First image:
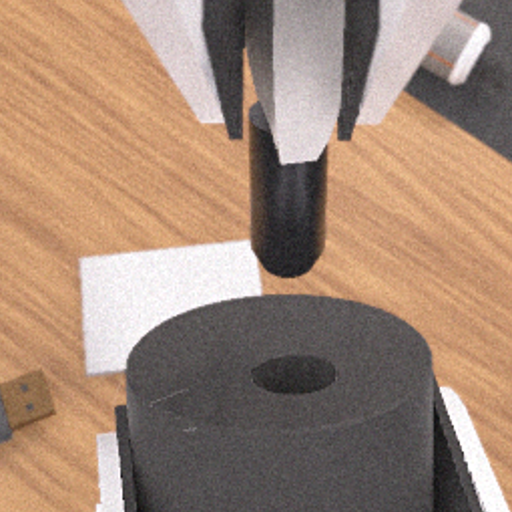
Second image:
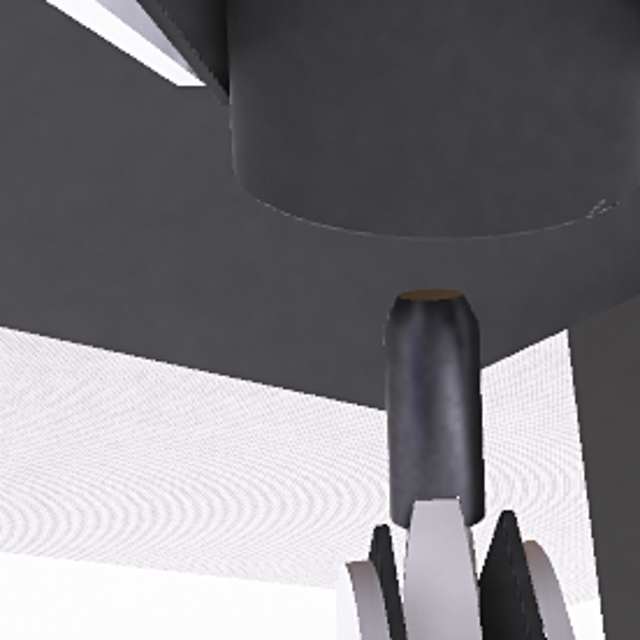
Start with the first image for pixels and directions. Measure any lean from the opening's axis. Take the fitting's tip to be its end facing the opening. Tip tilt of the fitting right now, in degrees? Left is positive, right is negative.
+2°
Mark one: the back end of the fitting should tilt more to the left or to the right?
left
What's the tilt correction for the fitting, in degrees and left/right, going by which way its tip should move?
2° right
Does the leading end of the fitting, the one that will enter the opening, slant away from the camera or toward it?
away
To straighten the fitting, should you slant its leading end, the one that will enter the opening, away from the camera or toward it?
toward
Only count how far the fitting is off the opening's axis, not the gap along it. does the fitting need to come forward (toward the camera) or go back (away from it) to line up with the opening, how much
forward, 3.3 mm
